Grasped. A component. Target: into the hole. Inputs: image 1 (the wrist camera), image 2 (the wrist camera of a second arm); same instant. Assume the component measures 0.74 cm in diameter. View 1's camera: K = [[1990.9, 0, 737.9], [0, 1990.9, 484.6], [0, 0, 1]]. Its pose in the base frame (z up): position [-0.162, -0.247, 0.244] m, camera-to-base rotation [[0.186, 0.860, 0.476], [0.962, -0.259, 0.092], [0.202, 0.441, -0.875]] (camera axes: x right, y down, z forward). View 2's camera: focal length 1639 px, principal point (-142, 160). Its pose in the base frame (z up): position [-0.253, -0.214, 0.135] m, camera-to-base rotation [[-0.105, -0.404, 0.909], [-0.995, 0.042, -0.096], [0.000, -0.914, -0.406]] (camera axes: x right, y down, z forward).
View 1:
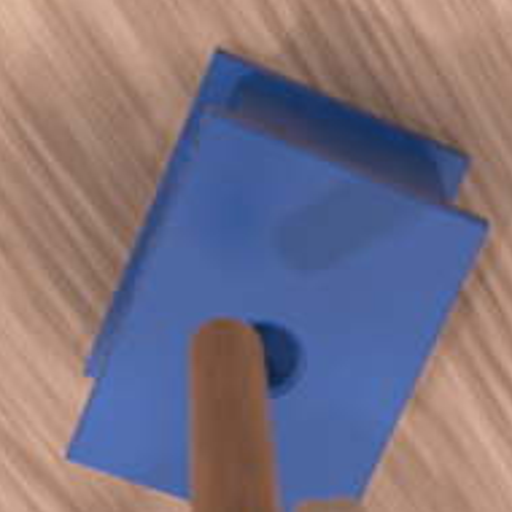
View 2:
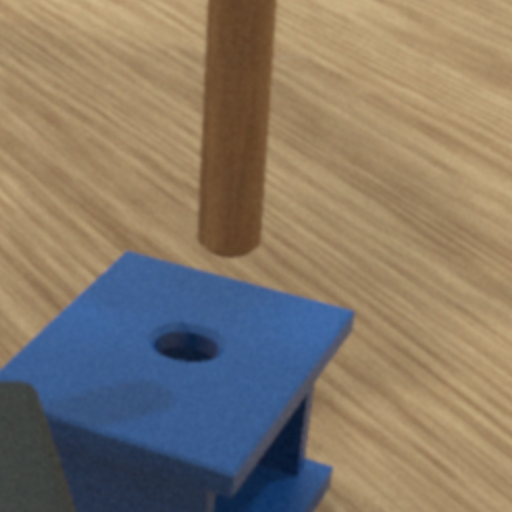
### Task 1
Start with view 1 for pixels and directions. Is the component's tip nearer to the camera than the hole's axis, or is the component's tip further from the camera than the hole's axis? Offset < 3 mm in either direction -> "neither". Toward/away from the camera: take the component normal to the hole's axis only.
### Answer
nearer
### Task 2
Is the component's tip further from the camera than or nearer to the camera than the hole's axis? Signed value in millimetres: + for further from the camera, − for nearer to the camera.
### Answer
-8.9
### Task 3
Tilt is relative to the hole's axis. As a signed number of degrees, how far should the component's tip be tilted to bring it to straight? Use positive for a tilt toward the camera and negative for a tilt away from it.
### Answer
+4°
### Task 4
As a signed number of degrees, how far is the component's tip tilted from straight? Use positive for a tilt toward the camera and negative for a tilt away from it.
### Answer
-4°
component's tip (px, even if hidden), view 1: (225, 348)
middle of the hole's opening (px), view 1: (261, 359)
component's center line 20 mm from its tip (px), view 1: (230, 416)
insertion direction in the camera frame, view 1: [-0.20, -0.44, 0.87]
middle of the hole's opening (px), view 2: (186, 342)
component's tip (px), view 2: (228, 246)
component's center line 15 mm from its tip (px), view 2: (234, 132)
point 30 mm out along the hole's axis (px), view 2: (207, 126)
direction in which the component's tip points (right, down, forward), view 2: [0.05, 0.89, 0.45]
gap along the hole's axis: 18.6 mm
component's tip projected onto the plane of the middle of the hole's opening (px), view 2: (214, 381)
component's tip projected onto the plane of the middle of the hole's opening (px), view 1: (229, 284)
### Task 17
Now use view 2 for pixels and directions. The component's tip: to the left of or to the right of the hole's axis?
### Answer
right
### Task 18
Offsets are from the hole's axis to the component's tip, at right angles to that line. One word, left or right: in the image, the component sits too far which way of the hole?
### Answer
right
